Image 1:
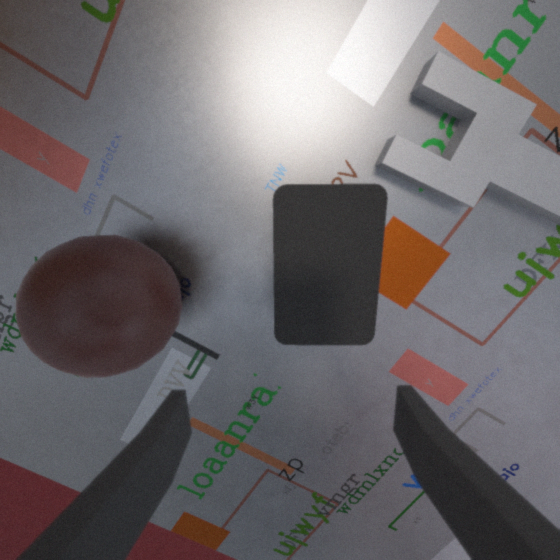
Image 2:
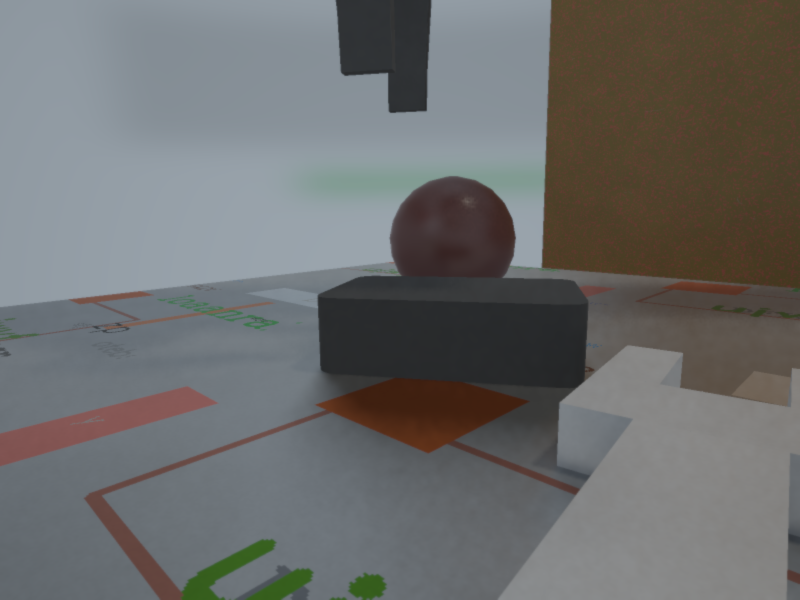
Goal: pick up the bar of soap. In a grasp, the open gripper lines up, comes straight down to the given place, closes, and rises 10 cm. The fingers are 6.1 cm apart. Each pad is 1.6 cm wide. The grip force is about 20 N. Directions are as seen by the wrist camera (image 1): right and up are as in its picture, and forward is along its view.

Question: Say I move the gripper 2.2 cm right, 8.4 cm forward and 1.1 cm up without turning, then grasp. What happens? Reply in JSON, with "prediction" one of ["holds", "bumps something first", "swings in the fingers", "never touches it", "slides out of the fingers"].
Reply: {"prediction": "holds"}

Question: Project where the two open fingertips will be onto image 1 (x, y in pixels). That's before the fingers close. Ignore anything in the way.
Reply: (271, 327) and (375, 325)

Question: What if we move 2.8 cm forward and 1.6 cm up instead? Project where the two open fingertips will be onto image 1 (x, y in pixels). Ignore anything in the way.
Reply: (211, 339) and (366, 335)
